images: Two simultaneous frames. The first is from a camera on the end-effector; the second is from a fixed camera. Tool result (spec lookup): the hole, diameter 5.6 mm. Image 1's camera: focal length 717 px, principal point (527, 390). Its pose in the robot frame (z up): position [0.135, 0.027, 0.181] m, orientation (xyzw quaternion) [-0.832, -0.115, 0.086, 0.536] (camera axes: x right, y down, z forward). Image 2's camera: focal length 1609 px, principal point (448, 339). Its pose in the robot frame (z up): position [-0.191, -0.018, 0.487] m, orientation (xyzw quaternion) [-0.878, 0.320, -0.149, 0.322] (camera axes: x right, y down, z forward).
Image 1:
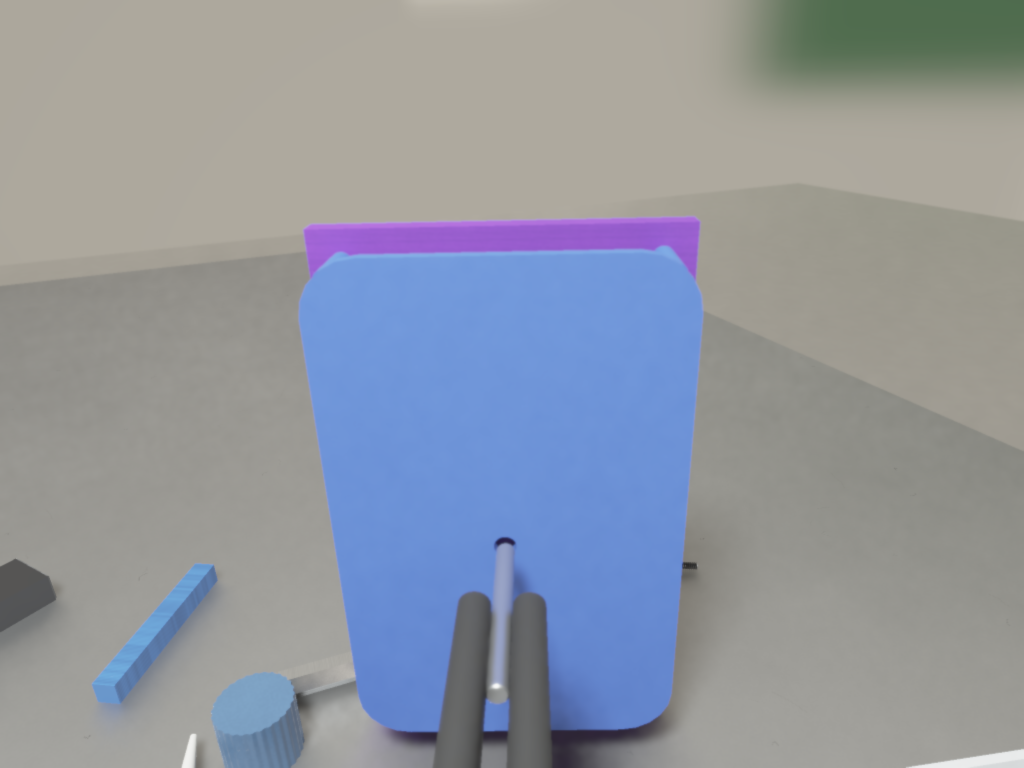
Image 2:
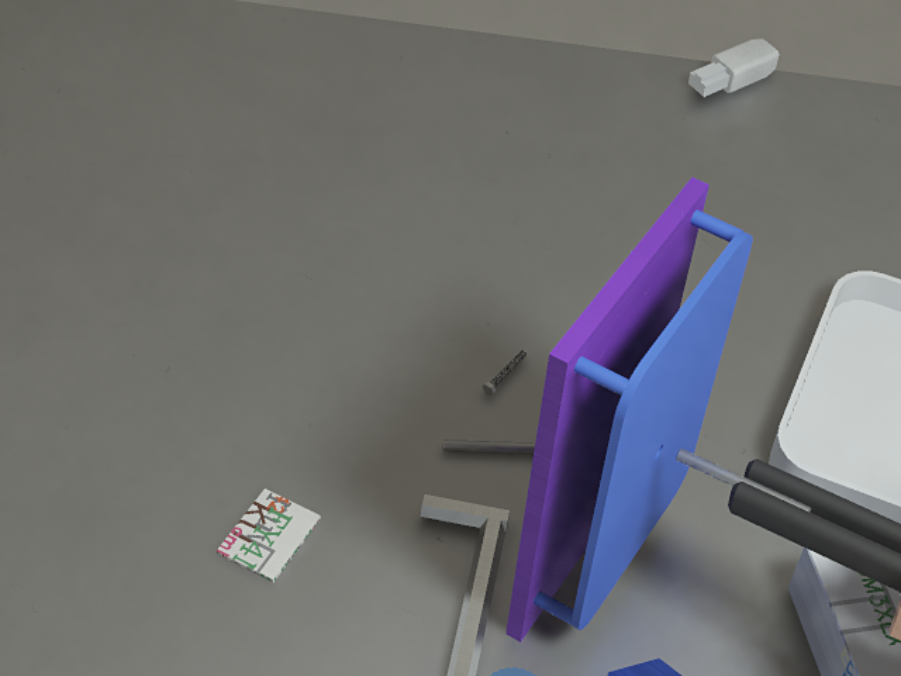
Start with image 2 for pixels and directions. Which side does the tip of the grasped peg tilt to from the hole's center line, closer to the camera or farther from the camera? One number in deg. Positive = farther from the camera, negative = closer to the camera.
3

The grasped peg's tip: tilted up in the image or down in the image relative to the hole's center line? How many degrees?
2° down

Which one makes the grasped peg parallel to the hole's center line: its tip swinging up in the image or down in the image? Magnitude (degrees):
2° up

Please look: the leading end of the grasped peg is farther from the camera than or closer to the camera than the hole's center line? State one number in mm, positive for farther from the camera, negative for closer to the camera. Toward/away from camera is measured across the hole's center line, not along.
-2.4

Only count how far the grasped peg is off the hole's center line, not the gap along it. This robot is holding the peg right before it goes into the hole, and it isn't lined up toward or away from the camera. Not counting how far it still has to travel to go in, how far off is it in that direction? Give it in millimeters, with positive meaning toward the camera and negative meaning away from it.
+2.4 mm

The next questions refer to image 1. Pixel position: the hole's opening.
(505, 546)

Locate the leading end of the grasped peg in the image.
(505, 550)

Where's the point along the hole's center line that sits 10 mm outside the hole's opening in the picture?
(503, 572)

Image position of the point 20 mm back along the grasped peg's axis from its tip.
(502, 604)

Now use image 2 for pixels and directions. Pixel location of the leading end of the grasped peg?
(678, 454)

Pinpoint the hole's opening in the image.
(658, 452)

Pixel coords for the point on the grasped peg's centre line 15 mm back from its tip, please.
(720, 473)

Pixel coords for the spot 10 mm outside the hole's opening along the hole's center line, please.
(686, 466)

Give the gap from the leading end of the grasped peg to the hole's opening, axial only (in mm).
6.3

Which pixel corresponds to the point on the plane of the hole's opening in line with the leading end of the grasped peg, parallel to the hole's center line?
(661, 445)

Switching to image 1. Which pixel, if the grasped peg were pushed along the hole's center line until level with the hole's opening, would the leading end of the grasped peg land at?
(506, 534)

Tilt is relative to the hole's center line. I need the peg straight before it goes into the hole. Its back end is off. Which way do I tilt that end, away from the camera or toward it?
Away from the camera.

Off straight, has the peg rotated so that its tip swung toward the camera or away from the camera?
Away from the camera
